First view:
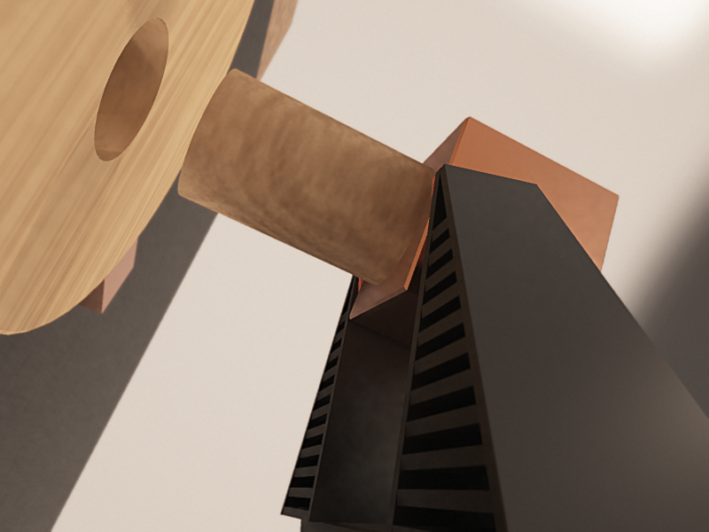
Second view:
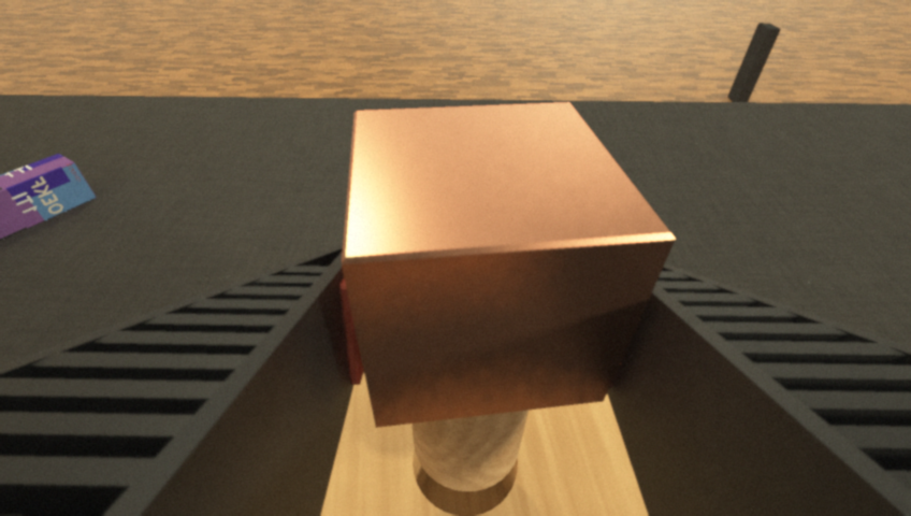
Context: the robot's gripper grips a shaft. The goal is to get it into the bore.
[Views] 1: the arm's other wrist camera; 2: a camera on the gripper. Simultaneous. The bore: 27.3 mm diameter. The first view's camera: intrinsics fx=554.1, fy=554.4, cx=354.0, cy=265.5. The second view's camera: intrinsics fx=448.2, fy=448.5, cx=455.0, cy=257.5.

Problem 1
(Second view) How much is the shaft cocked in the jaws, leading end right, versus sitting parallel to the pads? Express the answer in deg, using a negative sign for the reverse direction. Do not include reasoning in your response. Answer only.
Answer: 0
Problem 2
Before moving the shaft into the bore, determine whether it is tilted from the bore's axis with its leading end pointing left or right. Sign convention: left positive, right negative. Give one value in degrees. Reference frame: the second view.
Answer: 0
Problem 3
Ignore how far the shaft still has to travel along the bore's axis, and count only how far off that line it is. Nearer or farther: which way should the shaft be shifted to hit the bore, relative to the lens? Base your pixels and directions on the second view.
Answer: Farther
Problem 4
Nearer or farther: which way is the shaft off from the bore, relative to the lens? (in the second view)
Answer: Nearer
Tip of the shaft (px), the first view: [208, 133]
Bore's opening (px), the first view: [134, 92]
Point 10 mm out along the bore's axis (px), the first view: [186, 117]
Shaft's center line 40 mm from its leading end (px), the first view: [400, 226]
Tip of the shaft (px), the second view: [466, 435]
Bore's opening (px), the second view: [465, 459]
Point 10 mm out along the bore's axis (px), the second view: [466, 440]
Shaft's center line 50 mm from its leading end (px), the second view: [476, 288]
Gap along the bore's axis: 14.9 mm
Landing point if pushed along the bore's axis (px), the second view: [465, 463]
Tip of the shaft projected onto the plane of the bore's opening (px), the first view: [131, 96]
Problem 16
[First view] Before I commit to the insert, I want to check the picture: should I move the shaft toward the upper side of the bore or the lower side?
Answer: Move it toward the upper side in the picture.
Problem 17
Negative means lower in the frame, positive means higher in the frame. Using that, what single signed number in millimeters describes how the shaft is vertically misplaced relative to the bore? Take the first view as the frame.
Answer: -0.9 mm
